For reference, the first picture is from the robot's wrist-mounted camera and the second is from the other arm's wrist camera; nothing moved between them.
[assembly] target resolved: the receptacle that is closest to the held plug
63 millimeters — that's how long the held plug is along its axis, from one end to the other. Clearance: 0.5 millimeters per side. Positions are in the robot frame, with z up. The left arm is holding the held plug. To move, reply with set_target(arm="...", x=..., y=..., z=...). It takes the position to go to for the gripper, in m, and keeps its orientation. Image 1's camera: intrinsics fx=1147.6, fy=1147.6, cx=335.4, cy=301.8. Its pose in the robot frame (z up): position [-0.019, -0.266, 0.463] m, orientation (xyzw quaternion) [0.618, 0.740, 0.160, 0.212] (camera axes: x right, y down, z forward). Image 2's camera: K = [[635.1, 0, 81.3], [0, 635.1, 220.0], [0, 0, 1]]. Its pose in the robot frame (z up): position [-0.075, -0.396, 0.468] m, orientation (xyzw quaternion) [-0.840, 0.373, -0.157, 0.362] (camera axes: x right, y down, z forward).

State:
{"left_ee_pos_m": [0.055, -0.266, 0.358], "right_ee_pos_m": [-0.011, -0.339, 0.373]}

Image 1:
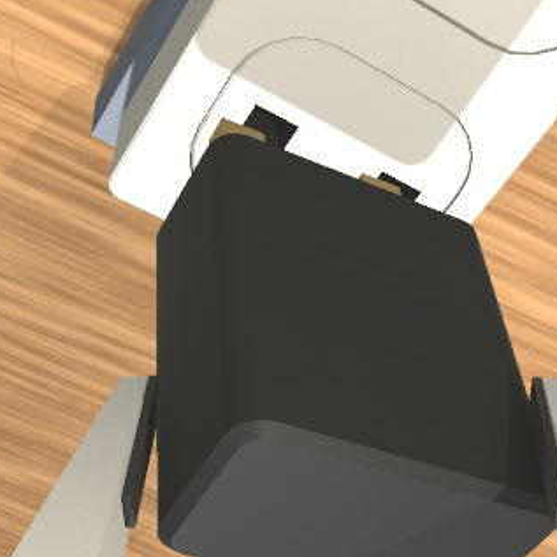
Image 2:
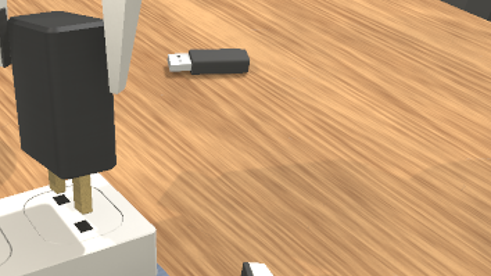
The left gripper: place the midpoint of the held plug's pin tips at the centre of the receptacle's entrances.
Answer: set_target(arm="left", x=0.059, y=-0.263, z=0.348)
